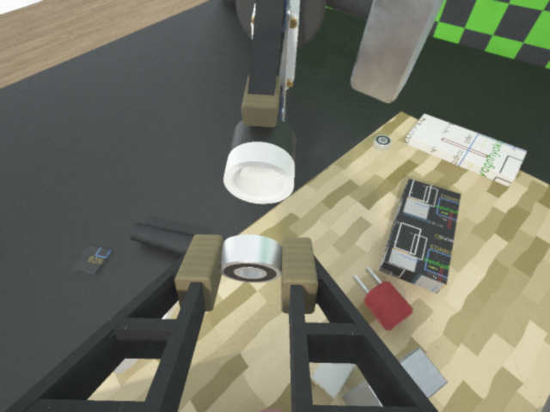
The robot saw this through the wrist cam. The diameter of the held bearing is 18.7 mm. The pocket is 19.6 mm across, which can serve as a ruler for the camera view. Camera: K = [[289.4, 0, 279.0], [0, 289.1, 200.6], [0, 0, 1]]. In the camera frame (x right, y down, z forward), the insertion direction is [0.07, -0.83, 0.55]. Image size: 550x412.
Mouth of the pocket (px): (258,184)
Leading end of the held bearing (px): (252,248)
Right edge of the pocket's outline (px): (284,187)
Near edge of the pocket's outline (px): (260,168)
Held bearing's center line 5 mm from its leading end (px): (251,263)
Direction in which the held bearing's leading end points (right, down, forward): [0.04, -0.83, 0.55]
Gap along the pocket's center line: 28.0 mm
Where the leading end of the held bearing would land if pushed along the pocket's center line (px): (261,178)
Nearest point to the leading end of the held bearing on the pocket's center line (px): (249,252)
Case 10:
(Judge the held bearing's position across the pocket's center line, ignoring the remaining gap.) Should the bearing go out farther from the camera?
Yes
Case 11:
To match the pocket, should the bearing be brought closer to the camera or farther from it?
Farther
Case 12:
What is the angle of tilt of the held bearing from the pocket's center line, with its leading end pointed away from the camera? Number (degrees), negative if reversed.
0.0
